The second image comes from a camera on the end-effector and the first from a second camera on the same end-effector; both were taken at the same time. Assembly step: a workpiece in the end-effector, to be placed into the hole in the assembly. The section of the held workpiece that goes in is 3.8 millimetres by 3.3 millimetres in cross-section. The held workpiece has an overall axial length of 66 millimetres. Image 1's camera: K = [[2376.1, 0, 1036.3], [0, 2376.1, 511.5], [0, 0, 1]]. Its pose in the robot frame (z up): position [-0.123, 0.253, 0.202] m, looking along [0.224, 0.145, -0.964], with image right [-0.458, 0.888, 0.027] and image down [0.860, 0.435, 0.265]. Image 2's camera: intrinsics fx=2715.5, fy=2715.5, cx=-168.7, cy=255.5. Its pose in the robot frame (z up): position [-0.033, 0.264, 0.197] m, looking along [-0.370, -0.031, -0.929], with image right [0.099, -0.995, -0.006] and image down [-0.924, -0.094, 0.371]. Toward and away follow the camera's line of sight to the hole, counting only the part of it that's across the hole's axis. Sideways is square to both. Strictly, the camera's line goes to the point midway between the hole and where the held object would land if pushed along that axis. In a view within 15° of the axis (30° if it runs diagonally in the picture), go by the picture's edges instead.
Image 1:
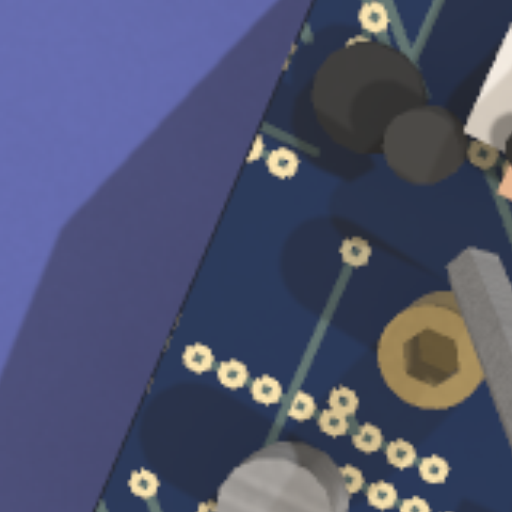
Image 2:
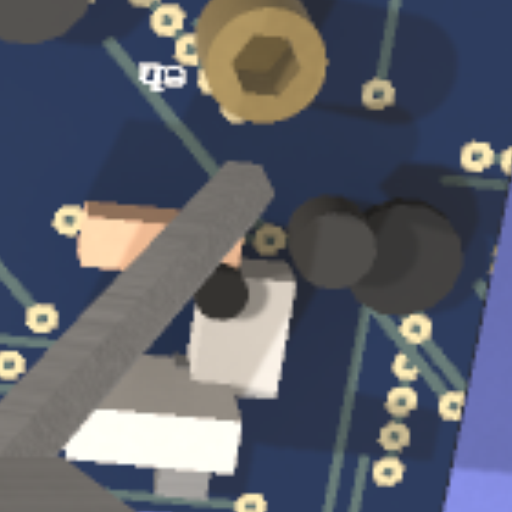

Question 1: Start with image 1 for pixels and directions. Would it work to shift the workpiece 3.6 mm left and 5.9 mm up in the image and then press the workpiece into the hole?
Not yet. That move goes the wrong way. Swing the workpiece's rear end 18° left and 11° up in the image, pivoting on its tip. Turn it 6° clockwise, as seen from its rear end. Move the workpiece 3.6 mm left and 5.9 mm down in the image. Then slide it straight in.
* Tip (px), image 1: (474, 272)
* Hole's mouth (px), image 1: (430, 357)
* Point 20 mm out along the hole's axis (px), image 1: (355, 427)
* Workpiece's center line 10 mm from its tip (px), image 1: (498, 329)
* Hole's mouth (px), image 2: (266, 65)
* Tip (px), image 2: (243, 189)
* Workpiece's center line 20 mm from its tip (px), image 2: (151, 291)
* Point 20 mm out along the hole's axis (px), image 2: (322, 186)
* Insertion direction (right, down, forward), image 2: [0.01, -0.37, 0.93]
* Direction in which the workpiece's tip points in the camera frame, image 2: [0.37, -0.28, 0.88]
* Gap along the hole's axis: 1.9 mm
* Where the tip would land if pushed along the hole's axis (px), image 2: (239, 177)
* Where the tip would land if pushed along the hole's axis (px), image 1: (480, 267)
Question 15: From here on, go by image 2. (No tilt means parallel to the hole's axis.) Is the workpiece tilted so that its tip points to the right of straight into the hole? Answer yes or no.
yes
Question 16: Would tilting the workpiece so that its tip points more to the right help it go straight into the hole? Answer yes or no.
no
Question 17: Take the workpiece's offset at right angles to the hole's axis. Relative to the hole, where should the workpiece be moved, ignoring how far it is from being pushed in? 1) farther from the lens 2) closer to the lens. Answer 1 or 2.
2
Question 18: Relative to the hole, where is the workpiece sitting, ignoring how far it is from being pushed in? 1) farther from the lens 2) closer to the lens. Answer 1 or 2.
1
